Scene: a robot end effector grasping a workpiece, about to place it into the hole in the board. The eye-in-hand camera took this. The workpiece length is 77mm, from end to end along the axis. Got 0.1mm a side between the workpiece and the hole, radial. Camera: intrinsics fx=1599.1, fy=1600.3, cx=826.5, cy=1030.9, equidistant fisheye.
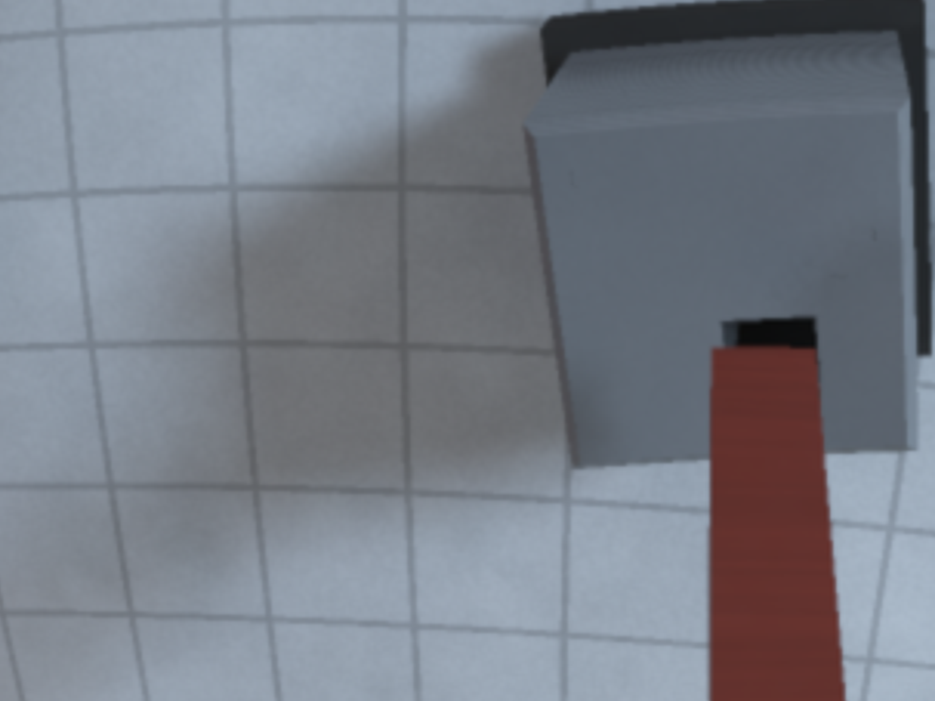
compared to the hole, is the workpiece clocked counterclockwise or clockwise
clockwise
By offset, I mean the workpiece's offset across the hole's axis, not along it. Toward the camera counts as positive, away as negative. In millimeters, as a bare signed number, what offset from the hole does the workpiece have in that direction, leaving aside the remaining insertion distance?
4.6
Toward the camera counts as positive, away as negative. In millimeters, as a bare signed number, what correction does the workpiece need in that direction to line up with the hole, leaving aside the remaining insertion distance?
-4.6
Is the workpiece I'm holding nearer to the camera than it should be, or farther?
It's nearer than it should be.
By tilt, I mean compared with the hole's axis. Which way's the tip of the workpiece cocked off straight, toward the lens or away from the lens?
Toward
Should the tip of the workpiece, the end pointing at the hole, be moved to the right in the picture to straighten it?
Yes
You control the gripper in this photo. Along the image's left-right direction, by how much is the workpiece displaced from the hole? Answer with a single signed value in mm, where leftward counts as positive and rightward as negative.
+0.8 mm
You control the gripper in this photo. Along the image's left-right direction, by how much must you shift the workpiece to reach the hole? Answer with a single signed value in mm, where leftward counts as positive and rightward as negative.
-0.8 mm
